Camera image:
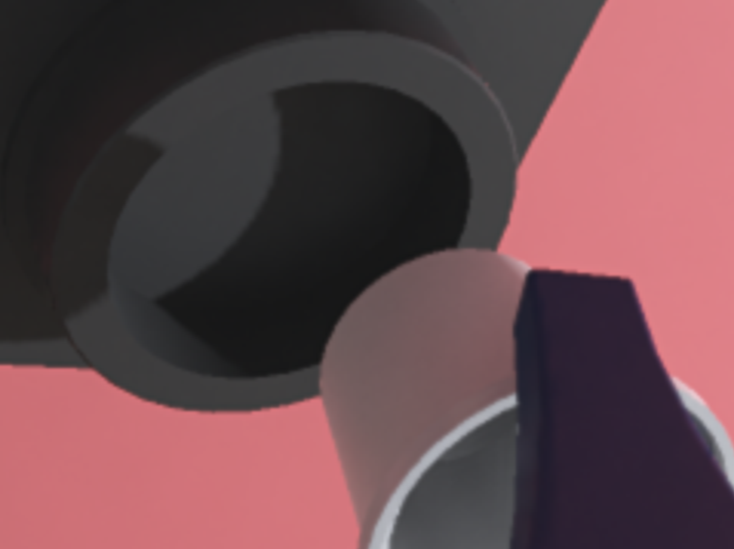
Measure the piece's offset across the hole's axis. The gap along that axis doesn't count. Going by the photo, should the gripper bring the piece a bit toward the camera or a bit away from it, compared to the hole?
A bit toward the camera, 4.0 mm.
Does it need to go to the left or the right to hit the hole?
left
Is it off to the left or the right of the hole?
right
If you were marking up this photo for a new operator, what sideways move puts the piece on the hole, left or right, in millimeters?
Left, 6.7 mm
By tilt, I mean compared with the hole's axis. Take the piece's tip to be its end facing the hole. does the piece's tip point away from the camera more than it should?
yes
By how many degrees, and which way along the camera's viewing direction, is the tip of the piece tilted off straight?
11° away from the camera
